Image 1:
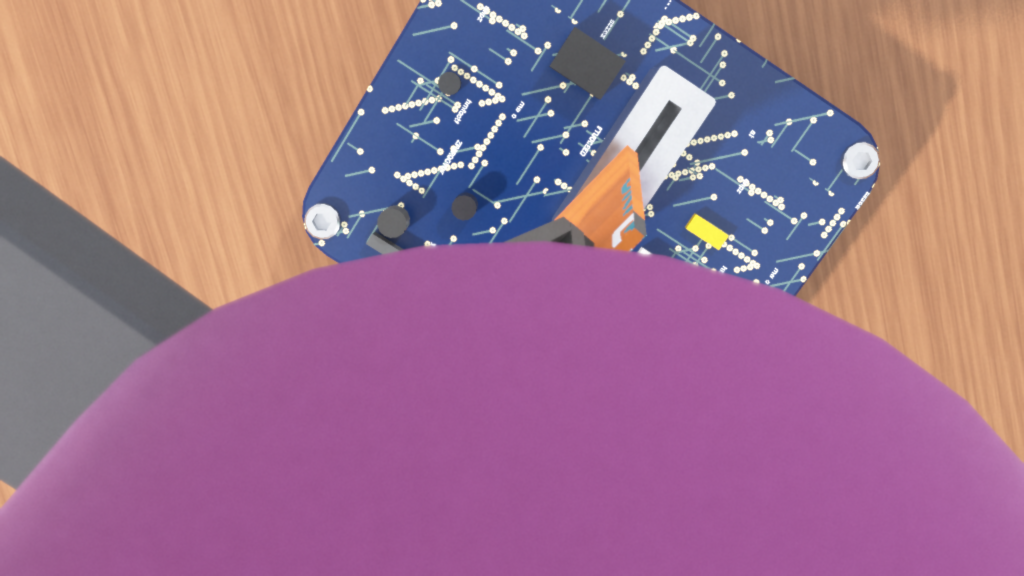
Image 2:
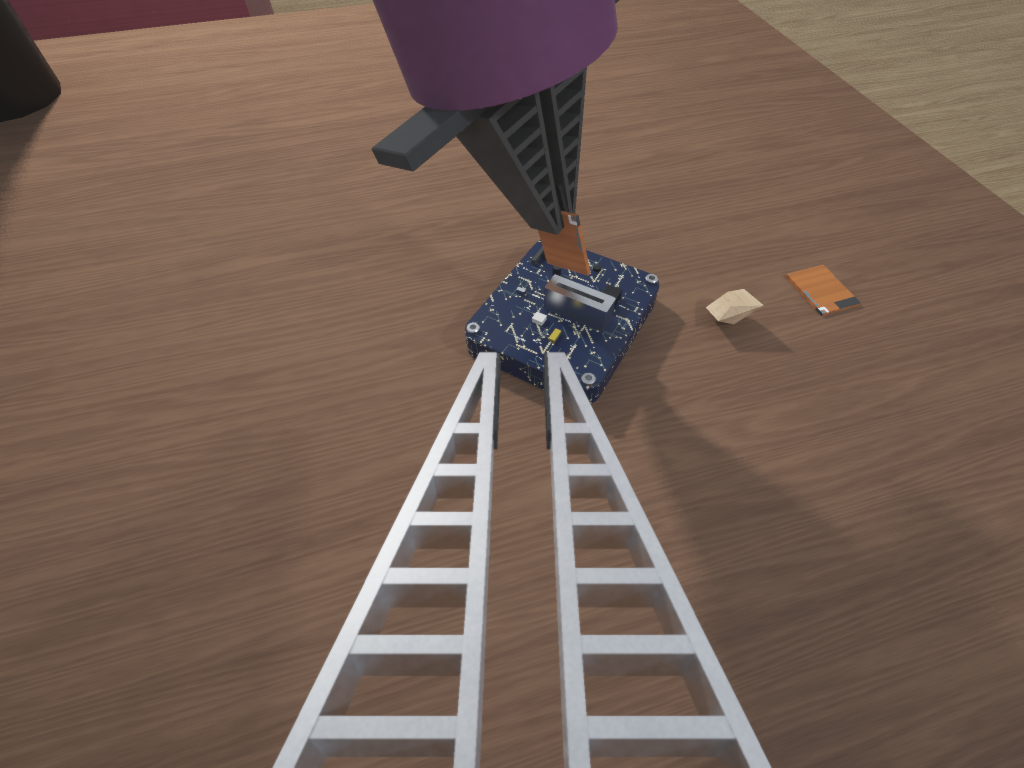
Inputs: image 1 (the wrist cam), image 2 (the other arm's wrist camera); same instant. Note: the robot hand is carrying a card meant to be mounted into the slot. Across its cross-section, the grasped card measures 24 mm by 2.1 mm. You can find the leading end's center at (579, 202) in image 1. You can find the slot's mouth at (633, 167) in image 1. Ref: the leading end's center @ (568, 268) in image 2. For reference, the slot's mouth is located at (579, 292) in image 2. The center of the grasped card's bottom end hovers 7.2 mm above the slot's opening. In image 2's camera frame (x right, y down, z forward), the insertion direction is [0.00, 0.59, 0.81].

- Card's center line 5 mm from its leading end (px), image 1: (579, 214)
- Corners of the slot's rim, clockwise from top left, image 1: (669, 99), (682, 108), (598, 233), (585, 225)
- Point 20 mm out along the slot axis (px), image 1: (647, 179)
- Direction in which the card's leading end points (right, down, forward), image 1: [0.08, -0.44, 0.89]
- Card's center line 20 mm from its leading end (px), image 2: (559, 233)
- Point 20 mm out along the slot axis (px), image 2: (583, 259)
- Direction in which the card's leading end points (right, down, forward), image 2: [0.25, 0.61, 0.75]
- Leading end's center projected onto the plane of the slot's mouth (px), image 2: (567, 279)
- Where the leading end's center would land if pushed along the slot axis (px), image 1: (577, 197)
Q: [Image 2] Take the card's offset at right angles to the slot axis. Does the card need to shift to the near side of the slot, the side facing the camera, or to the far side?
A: near
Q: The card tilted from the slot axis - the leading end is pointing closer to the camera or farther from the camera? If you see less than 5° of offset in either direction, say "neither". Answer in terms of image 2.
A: neither
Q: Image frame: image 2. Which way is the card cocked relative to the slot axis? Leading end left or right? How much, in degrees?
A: Right, 15°
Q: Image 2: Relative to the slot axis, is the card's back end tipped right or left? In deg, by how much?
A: Left, 15°
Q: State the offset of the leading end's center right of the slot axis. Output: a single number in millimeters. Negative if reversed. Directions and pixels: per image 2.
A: -6.5
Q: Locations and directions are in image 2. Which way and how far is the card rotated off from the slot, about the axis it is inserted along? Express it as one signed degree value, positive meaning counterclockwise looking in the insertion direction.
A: -9°
